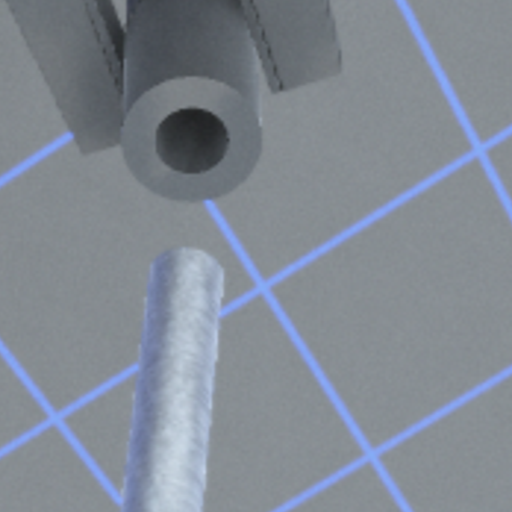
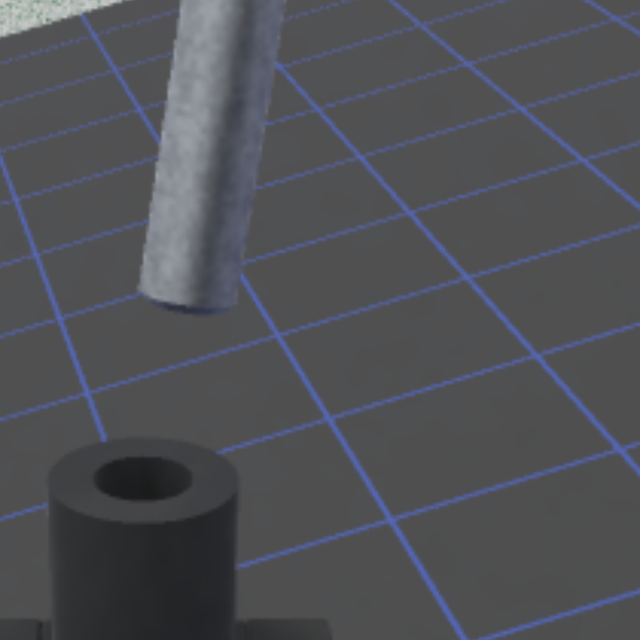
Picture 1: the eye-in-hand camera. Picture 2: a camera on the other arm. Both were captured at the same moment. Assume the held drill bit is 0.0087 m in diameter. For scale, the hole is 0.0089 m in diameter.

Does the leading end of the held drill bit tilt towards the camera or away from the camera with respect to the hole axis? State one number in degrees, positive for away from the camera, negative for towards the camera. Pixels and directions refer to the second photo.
-10.2

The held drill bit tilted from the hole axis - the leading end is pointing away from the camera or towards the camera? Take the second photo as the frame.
Towards

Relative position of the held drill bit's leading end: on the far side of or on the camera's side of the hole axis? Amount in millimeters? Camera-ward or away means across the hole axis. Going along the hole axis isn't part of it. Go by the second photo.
8.9 mm to the far side

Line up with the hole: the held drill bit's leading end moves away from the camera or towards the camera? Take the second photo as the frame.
Towards

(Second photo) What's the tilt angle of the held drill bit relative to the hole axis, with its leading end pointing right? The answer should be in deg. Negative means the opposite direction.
-8.4

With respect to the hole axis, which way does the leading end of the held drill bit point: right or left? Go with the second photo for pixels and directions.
Left

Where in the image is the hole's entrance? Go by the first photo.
(191, 141)

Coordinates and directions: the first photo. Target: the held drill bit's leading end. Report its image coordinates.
(186, 268)

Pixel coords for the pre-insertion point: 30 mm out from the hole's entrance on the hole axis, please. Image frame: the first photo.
(193, 284)

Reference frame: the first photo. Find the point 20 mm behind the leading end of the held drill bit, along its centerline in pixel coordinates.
(172, 399)

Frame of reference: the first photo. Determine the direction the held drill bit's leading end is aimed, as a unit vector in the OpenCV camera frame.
[0.09, -0.81, 0.57]

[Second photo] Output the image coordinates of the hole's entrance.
(143, 478)

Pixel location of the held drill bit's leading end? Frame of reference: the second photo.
(185, 306)

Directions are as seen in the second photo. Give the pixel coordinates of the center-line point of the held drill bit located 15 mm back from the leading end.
(212, 134)

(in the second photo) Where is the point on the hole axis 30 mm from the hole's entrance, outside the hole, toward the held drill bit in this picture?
(142, 141)

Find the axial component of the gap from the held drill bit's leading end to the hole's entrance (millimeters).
12.5

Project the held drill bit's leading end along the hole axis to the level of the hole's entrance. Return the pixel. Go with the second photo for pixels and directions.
(184, 435)

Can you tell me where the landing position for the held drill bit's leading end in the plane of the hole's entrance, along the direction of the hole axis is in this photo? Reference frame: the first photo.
(186, 211)

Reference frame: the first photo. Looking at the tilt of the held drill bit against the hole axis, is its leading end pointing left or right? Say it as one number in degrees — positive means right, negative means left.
4.8
